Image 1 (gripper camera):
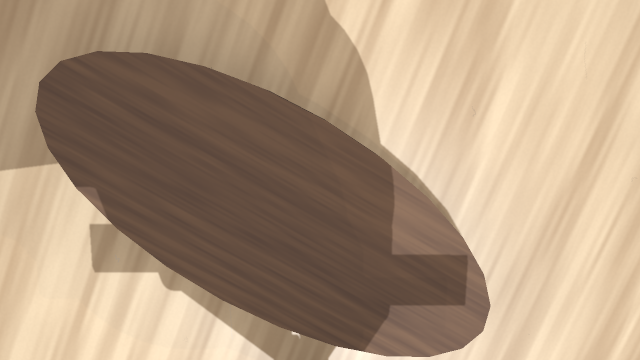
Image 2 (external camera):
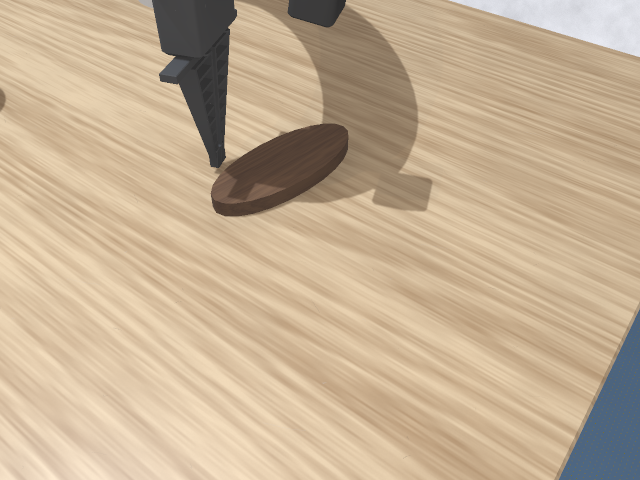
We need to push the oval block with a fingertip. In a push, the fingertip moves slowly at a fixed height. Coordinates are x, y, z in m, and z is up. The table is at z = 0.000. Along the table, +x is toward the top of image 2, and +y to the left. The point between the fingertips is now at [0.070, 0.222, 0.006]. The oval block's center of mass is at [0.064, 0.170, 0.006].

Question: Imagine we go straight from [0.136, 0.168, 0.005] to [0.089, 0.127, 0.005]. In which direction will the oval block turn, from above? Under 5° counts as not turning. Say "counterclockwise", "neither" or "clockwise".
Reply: clockwise
